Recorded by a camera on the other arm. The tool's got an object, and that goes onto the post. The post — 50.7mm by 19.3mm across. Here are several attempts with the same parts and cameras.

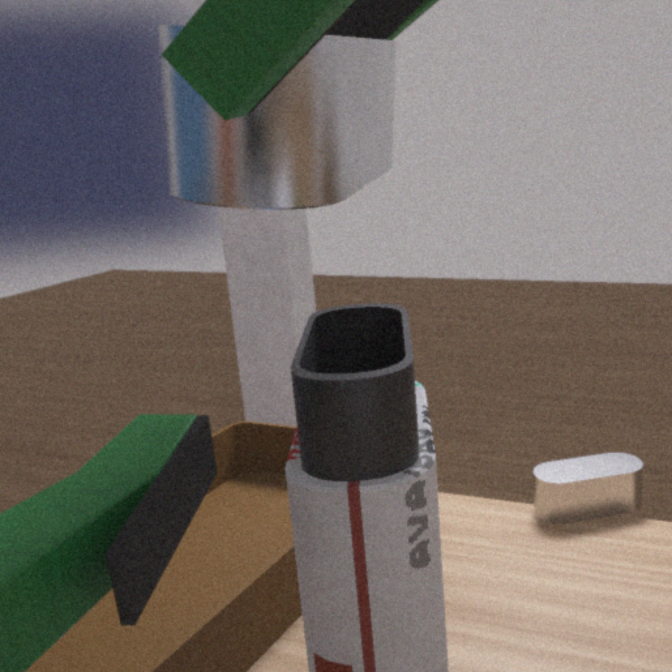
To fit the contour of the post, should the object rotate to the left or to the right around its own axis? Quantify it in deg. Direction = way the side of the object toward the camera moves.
12.4° right
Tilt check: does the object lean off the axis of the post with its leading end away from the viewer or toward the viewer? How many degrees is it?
5.6° away
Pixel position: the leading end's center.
(295, 177)
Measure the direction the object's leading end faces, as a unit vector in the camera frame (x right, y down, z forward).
[-0.06, 0.93, 0.35]

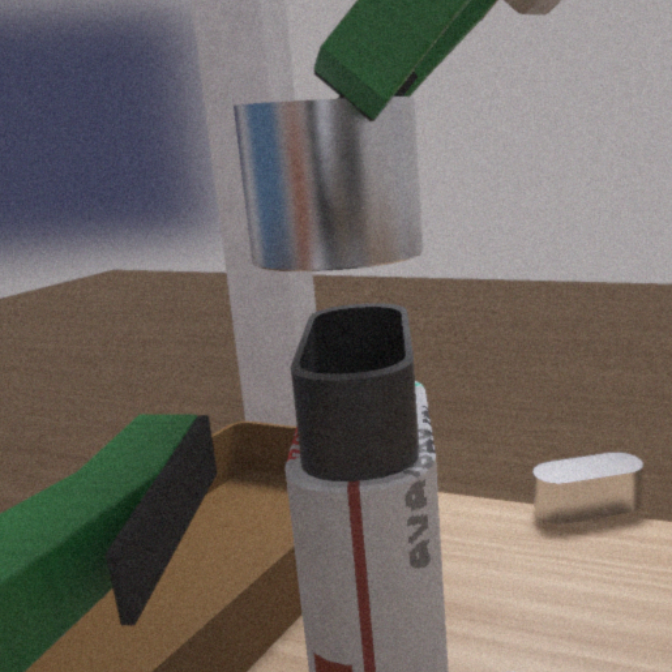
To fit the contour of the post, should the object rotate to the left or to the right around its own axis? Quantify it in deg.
0.0°
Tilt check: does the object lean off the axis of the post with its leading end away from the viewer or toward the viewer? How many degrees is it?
0.0°
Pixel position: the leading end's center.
(343, 240)
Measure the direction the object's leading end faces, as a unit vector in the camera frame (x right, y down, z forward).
[0.05, 0.96, 0.28]

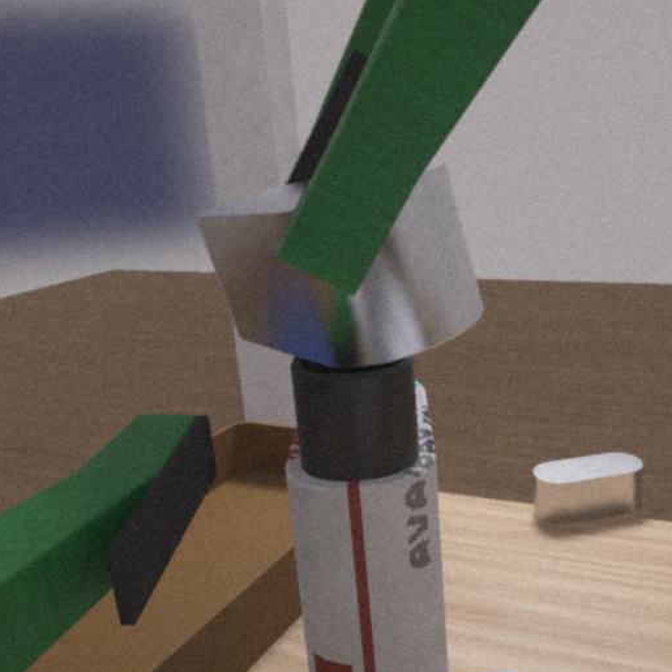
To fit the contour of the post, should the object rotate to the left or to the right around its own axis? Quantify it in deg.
30.4° left
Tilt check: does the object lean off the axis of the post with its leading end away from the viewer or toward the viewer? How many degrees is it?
0.7° away
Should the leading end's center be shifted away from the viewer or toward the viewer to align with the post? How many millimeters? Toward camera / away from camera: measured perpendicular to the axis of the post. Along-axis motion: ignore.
9 mm away
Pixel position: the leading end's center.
(350, 323)
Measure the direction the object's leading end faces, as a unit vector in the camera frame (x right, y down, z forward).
[0.25, 0.92, 0.31]
